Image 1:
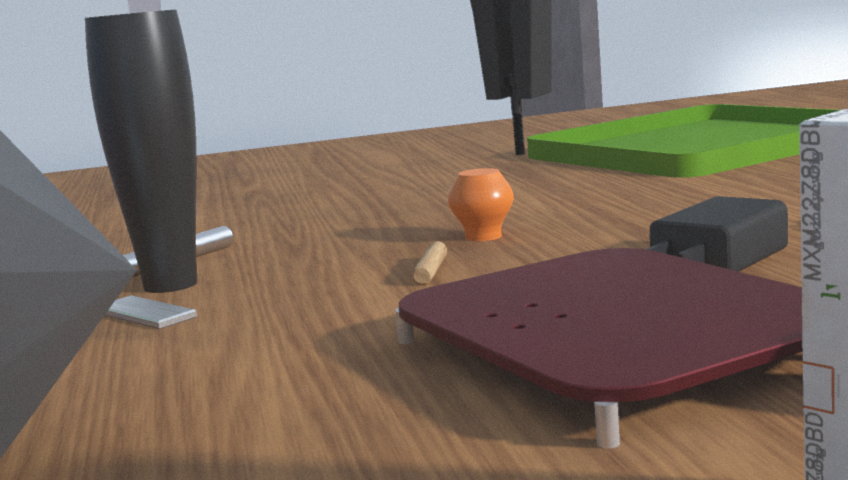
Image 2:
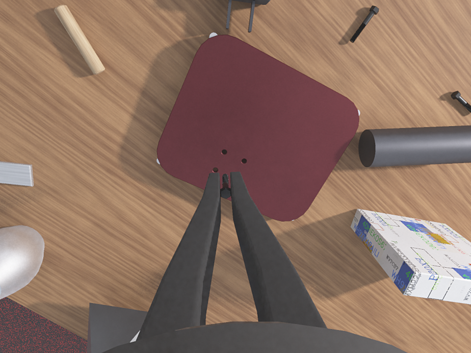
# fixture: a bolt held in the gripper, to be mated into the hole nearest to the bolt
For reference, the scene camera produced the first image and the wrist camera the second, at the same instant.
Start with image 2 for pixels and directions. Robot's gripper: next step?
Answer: It's lined up and straight, so guide it straight in.
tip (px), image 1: [520, 154]
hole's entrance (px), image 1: [531, 305]
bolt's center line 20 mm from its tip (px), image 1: [514, 80]
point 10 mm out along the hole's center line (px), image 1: [529, 270]
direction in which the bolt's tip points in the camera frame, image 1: [0.10, 0.97, 0.22]
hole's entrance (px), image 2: [224, 152]
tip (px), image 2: [225, 176]
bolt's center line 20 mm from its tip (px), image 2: [225, 192]
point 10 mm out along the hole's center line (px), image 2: [224, 156]
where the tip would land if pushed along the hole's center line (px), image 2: [224, 152]
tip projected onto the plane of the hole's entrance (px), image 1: [531, 305]
